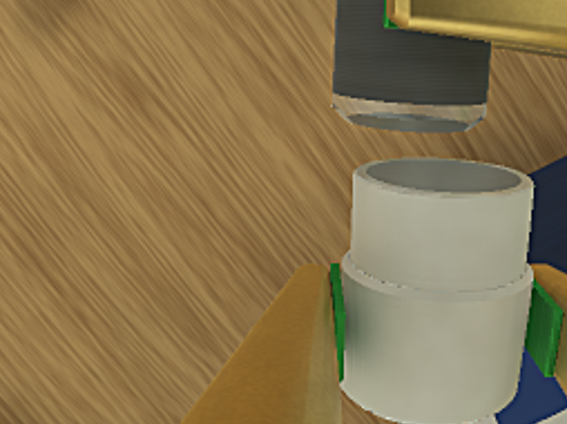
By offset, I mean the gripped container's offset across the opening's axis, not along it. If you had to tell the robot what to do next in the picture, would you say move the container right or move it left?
I'd say move it right.
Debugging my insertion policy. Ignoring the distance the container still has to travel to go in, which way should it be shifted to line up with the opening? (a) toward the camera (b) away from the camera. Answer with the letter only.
b
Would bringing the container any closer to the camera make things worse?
Yes
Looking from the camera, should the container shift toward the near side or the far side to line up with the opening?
Far side
